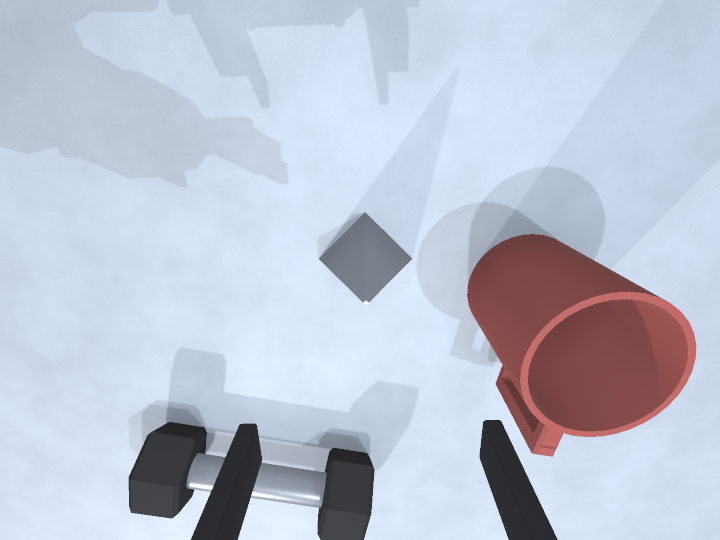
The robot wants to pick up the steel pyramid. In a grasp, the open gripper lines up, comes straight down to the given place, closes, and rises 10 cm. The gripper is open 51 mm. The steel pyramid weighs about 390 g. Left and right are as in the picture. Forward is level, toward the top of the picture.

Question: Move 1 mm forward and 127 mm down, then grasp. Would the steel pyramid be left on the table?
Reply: Yes

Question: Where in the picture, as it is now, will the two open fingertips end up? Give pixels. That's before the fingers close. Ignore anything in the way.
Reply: (318, 261) and (411, 259)

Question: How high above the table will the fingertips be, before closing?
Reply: 47 mm

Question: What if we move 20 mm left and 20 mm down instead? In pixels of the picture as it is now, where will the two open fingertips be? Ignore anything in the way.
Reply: (207, 385) and (387, 382)

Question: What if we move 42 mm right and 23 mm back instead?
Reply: (434, 510) and (637, 508)

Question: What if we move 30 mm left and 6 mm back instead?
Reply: (136, 457) and (348, 455)

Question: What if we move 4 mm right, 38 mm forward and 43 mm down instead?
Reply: (298, 235) and (466, 231)
